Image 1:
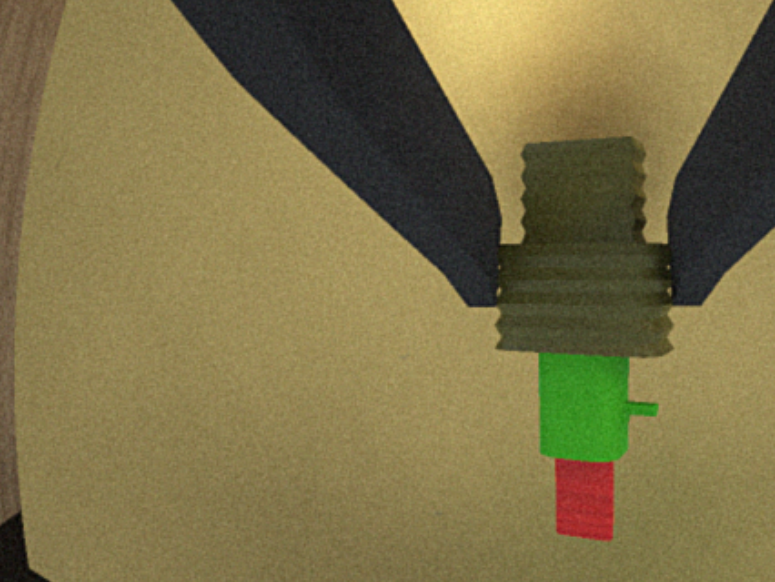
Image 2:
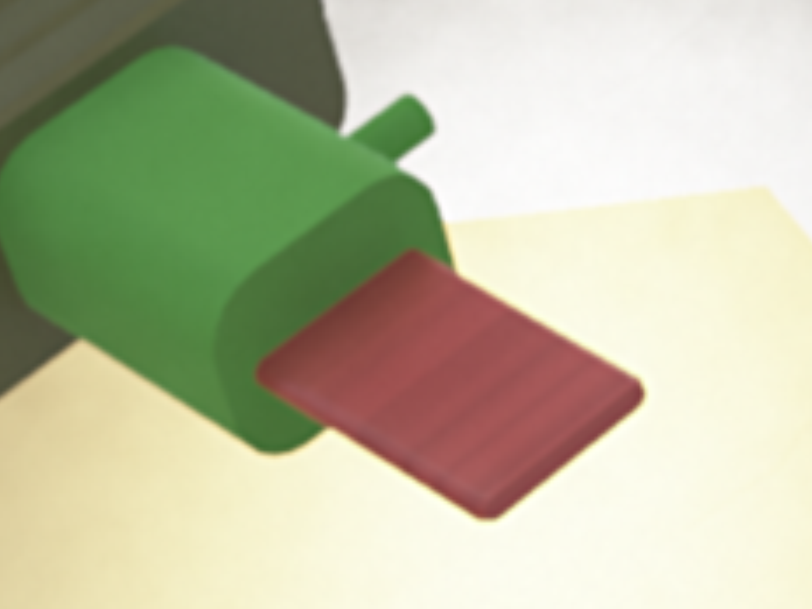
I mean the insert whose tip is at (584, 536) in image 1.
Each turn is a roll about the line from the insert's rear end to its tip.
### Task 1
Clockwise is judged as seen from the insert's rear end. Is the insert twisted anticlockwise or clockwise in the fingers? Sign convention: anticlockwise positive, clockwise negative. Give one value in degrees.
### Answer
-20
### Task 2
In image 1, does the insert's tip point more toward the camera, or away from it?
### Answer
Away
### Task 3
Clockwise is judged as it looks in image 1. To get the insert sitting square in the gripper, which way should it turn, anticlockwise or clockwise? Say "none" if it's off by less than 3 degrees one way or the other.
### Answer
Anticlockwise
